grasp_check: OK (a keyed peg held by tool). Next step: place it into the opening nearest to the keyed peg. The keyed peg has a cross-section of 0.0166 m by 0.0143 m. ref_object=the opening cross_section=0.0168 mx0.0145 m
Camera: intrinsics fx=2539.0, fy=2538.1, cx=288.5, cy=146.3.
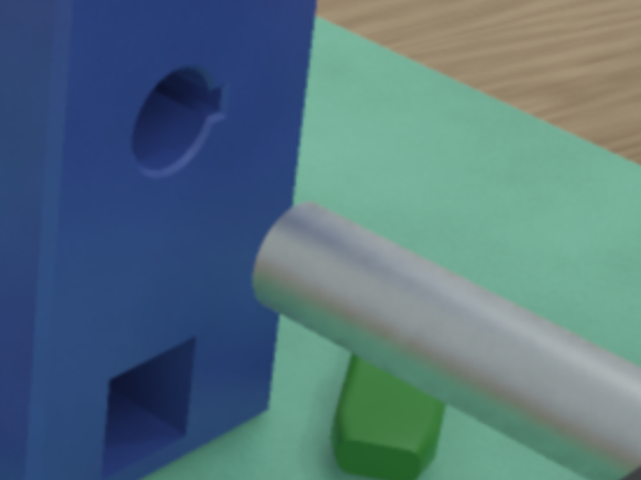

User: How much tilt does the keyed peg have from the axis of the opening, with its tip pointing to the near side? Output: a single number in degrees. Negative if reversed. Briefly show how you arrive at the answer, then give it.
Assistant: Tip at (290, 254)
50 mm back along its center line: (624, 429)
If it were straight, that would be at (615, 434)
The difference has a component of 5.2 px to the far side
At about 3.62 px/mm, that's 5.2 / 3.62 = 1.4 mm
Its back end leans asin(1.4 / 50) = 2° that way, so its tip points to the near side
Answer: 2

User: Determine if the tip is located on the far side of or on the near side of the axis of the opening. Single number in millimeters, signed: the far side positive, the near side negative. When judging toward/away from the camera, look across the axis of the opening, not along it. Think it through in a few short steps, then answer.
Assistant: Tip at (290, 254), opening at (175, 121)
Gap along the axis ≈ 26.5 mm
Pushed straight in, it lands at (139, 171)
Its miss has a component of 7.1 px to the near side
Scale that way ≈ 4.52 px/mm
Offset = 7.1 / 4.52 = 1.6 mm
Answer: -1.6

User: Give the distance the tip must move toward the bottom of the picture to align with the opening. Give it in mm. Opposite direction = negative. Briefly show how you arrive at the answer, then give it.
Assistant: Tip at (290, 254), opening at (175, 121)
Gap along the axis ≈ 26.5 mm
Pushed straight in, it lands at (139, 171)
Its miss has a component of 60.1 px toward the bottom of the picture
Scale that way ≈ 7.66 px/mm
Offset = 60.1 / 7.66 = 7.8 mm
Answer: -7.8

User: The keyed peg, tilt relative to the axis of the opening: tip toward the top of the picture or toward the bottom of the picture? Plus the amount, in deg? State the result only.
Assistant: Down, 1°

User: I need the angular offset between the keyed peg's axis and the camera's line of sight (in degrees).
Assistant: 59°

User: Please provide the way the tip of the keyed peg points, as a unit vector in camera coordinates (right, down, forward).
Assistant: [-0.76, -0.38, 0.53]

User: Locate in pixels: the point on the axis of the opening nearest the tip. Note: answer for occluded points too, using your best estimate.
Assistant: (326, 202)

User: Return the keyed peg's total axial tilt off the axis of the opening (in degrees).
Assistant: 2°
